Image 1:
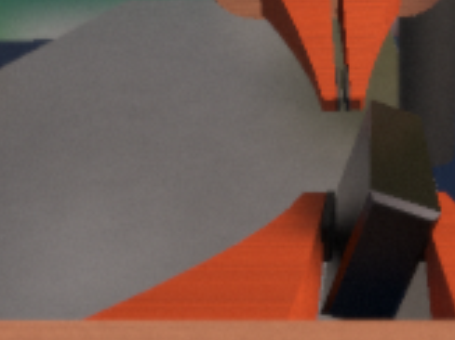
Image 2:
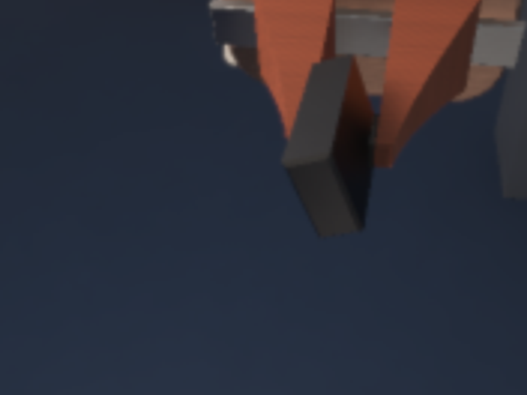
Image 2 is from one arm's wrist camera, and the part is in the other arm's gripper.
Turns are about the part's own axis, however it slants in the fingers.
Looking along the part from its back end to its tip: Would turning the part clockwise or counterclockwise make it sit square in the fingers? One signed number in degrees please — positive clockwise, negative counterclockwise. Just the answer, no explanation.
-20
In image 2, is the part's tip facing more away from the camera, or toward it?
Toward
